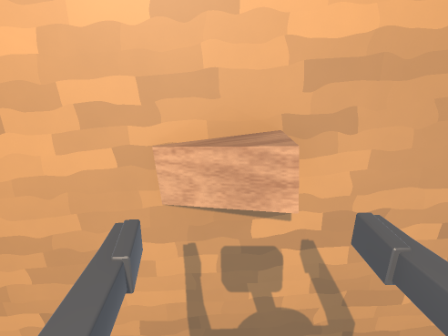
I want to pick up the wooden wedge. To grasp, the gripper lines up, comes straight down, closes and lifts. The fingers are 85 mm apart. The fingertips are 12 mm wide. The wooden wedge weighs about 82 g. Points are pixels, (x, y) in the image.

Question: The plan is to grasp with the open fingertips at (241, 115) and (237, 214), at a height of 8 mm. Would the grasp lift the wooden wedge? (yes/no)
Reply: yes
